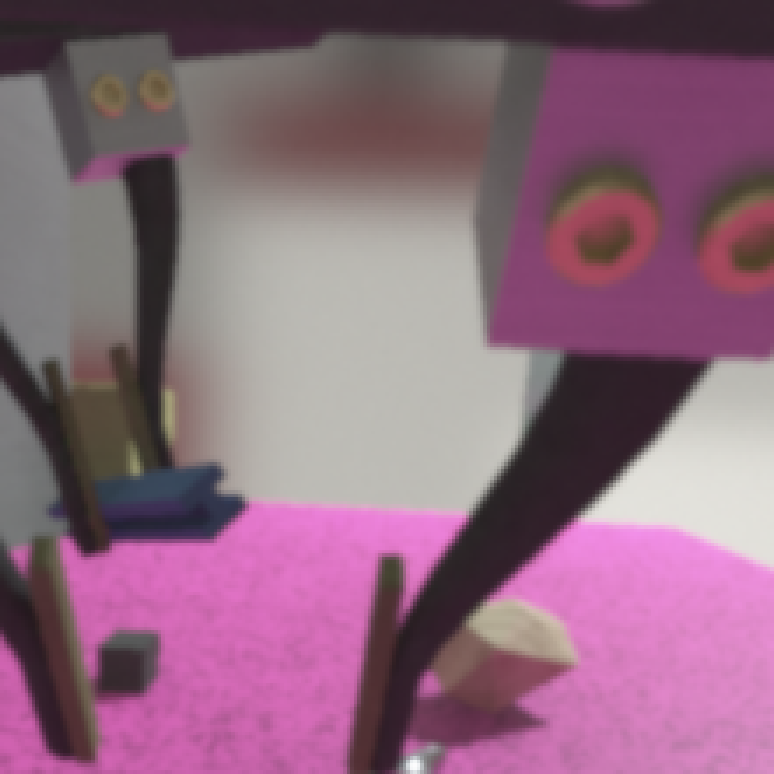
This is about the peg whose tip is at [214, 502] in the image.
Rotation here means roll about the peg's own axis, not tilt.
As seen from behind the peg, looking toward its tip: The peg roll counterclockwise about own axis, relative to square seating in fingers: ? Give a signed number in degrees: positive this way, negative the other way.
-24.6

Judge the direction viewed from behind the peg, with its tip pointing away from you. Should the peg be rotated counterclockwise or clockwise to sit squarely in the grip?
Counterclockwise

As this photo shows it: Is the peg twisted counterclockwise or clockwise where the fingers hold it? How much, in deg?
Counterclockwise, 24.6°
